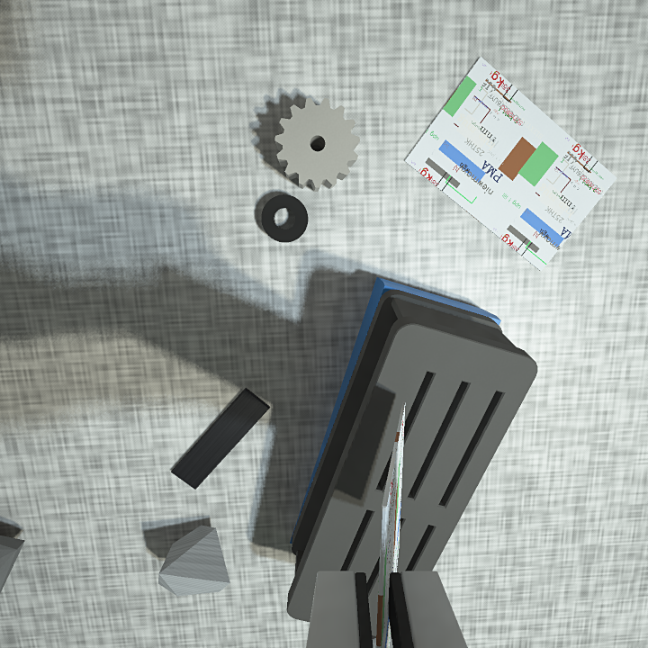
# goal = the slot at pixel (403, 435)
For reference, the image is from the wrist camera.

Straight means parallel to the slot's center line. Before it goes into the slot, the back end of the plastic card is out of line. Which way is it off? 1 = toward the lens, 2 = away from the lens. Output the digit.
1
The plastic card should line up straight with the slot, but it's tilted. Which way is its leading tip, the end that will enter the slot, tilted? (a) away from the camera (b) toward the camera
a
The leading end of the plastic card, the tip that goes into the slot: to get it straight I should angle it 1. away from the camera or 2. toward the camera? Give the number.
2
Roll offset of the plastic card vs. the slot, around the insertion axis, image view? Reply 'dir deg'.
ccw 17
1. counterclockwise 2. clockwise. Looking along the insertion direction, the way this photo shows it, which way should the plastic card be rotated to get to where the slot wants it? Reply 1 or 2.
2
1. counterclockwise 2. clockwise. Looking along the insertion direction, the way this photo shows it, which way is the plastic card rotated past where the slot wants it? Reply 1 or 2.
1
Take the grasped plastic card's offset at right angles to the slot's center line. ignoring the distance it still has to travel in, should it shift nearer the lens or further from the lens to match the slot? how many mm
nearer the lens, 7.1 mm
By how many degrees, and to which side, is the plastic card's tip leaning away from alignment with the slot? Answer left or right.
7 degrees, right
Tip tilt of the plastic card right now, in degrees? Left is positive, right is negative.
-7°
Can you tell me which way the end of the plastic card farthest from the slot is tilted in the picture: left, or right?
Left
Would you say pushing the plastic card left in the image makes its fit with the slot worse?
Yes
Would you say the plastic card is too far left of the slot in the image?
Yes
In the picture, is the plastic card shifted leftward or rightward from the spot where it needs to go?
It's shifted leftward.
